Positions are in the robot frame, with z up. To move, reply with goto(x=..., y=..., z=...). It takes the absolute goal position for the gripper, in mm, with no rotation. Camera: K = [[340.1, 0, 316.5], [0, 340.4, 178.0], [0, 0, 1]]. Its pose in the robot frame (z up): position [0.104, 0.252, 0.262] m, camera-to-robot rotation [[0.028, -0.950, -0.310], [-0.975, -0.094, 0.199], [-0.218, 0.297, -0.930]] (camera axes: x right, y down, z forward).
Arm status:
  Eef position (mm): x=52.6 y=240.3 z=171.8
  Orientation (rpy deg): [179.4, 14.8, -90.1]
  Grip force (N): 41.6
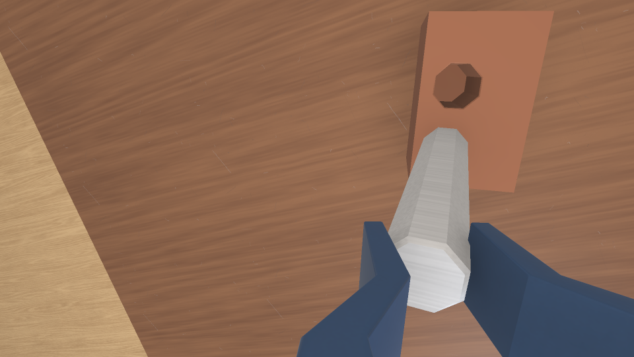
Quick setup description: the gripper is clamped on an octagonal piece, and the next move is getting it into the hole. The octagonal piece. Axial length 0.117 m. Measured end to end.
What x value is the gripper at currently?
52.6
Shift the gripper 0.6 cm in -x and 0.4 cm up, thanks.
goto(x=46.6, y=240.3, z=175.8)
